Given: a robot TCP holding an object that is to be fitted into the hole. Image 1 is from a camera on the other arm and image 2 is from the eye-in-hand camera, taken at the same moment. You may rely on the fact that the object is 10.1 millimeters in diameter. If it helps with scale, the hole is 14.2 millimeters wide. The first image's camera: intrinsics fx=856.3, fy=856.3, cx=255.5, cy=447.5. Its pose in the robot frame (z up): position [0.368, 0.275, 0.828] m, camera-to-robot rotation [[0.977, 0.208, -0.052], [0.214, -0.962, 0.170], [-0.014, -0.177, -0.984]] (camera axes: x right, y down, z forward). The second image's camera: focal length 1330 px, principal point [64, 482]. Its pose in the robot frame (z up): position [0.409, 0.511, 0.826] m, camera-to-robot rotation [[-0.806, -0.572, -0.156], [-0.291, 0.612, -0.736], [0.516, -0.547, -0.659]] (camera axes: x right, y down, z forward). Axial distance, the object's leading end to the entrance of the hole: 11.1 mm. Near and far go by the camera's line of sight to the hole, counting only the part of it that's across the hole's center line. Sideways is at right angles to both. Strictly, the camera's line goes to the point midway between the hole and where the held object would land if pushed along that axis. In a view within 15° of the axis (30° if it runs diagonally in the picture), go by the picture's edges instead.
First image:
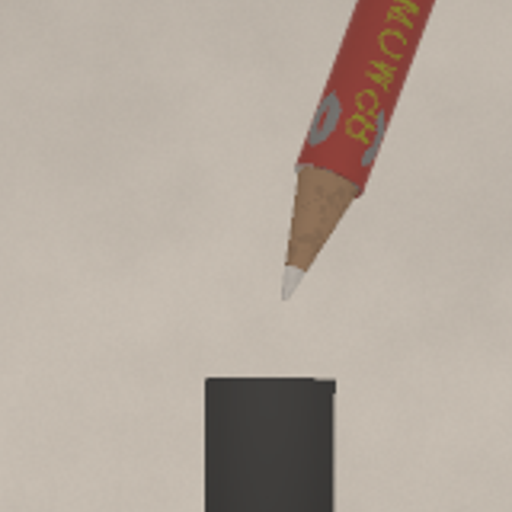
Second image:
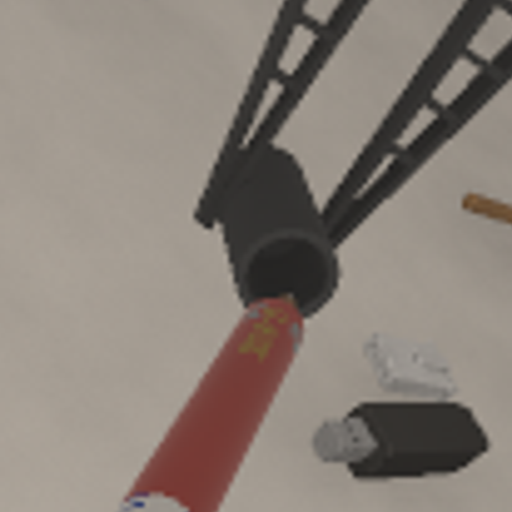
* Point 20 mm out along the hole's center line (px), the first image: [271, 234]
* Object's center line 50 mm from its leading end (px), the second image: [229, 405]
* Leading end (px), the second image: [290, 297]
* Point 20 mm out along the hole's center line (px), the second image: [304, 331]

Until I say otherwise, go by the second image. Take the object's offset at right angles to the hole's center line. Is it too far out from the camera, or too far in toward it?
Too far in toward the camera, 2.0 mm.
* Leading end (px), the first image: [284, 298]
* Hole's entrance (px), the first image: [269, 379]
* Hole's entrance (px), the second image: [287, 277]

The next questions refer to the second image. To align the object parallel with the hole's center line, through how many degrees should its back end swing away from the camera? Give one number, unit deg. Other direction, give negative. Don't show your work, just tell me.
15

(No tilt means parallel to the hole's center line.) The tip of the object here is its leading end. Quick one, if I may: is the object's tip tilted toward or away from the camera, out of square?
Away
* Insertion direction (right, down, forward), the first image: [-0.01, 1.00, 0.06]
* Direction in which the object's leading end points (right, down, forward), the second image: [0.31, -0.41, 0.86]

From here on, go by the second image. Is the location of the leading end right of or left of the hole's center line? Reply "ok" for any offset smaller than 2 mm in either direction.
ok
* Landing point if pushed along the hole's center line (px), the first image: [283, 379]

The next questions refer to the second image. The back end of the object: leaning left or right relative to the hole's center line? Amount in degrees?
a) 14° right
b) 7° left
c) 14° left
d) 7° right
c

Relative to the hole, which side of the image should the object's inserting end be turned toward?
Left
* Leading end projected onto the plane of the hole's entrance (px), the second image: [281, 268]
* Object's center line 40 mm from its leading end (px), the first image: [387, 25]

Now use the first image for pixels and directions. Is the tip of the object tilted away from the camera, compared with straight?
No
